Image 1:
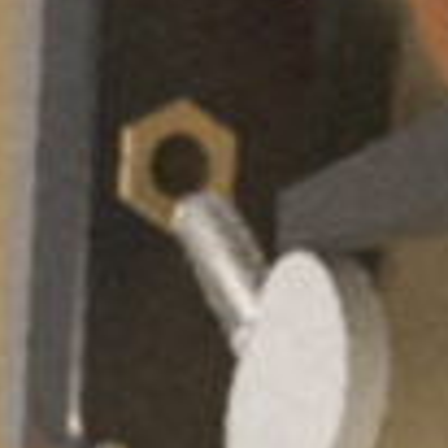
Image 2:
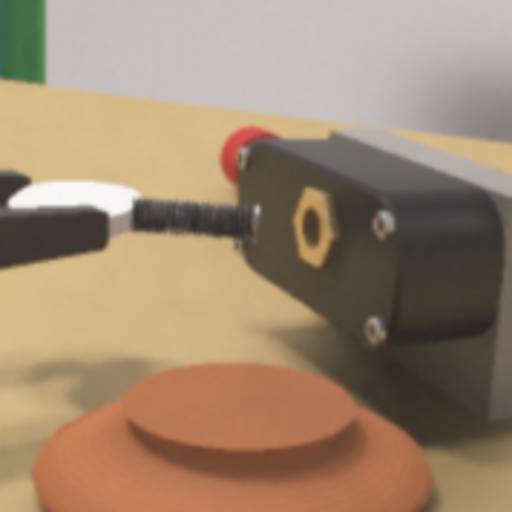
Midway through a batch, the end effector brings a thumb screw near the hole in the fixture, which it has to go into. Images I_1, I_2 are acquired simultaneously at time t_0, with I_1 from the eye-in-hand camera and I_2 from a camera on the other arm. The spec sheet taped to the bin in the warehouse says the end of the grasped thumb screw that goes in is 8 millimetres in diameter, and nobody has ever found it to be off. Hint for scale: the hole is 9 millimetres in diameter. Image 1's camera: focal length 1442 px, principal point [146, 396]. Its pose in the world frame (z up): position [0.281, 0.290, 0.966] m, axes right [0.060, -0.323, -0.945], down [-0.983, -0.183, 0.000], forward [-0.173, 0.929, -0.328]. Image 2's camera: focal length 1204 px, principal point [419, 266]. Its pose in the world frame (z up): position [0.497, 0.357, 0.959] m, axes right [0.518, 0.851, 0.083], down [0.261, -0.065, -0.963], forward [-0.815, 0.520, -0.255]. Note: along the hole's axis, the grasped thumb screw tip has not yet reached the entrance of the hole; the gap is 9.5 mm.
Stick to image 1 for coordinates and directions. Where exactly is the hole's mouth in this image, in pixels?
[181, 166]
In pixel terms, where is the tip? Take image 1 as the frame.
[204, 216]
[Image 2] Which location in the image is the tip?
[257, 223]
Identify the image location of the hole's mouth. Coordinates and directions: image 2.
[311, 228]
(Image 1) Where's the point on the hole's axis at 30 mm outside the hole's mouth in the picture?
[273, 175]
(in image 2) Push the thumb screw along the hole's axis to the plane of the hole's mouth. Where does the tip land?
[299, 221]
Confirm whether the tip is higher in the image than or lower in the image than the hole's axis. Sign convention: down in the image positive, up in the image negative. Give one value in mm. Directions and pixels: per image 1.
5.9
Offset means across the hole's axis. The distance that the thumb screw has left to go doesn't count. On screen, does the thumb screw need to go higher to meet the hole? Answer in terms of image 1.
Yes
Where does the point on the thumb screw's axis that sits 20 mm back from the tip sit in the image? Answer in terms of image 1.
[252, 309]
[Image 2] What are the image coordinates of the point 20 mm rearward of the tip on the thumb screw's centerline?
[161, 216]
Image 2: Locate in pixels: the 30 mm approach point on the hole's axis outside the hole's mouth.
[174, 235]
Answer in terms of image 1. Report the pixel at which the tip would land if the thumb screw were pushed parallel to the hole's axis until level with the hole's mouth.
[178, 211]
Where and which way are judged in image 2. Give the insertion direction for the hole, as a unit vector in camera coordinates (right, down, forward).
[0.85, -0.06, 0.52]
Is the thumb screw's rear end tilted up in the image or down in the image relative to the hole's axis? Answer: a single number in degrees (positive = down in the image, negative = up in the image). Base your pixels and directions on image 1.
28.3
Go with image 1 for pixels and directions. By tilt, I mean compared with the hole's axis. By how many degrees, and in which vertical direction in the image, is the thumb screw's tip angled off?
28.3° up
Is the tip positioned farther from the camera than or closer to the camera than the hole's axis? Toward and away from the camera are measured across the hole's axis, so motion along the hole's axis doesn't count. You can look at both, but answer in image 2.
Farther
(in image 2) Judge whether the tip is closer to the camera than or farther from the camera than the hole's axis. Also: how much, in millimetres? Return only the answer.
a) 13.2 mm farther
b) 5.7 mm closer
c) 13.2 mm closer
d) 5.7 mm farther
d
